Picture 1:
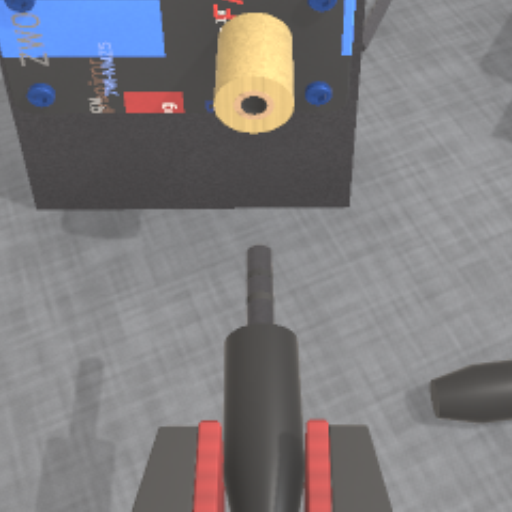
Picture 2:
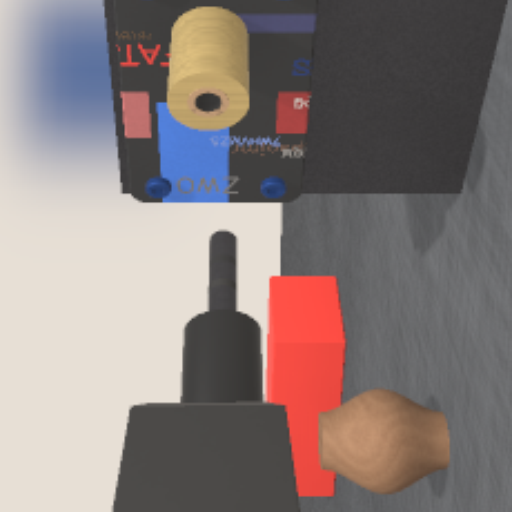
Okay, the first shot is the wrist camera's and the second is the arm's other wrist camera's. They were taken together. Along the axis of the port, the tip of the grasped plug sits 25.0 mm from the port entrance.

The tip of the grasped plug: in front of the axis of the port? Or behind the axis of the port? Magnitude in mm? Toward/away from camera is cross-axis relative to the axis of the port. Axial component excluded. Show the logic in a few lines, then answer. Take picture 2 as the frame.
Picture 2: tip at (223, 236), port at (208, 102)
Picture 1: tip at (259, 249), port at (253, 105)
Let g be the gap along the axis, d the offset away from picture 2's camera, and s the offset to the right in picture 2
s ≈ 2.3 mm
In picture 2 it looks 17.2 mm out along the axis: 0.71 g + 0.7 d - 0.01 s = 17.2
In picture 1 it looks 1.0 mm across the axis (right is positive): -1.0 d + 0.02 s = 1.0
Solving: g = 25.2 mm, d = -1.0 mm
Final answer: 1.0 mm in front

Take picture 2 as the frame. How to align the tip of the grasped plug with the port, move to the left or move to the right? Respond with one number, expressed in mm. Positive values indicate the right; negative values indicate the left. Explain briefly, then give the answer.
Tip at (223, 236), port at (208, 102)
Gap along the axis ≈ 25.0 mm
Pushed straight in, it lands at (223, 97)
Its miss has a component of 15.6 px to the right
Scale that way ≈ 6.67 px/mm
Offset = 15.6 / 6.67 = 2.3 mm
Final answer: -2.3

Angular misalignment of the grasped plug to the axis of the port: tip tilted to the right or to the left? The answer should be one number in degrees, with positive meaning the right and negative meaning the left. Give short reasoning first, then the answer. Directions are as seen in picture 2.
Tip at (223, 236)
20 mm back along its center line: (222, 380)
If it were straight, that would be at (222, 382)
The difference has a component of 0.7 px to the left
At about 8.85 px/mm, that's 0.7 / 8.85 = 0.1 mm
Its rear end leans asin(0.1 / 20) = 0° that way
Final answer: 0

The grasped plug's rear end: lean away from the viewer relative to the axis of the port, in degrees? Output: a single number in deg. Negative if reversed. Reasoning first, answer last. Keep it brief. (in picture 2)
If it were straight, the grasped plug would be seen about 53° from end-on
It's seen about 52° from end-on
Its rear end leans 53 - 52 = 1° toward the viewer, so its tip points away from the viewer
Final answer: -1
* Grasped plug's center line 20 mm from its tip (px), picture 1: (262, 390)
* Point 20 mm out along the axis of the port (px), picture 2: (205, 209)
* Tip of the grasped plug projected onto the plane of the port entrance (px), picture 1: (260, 115)
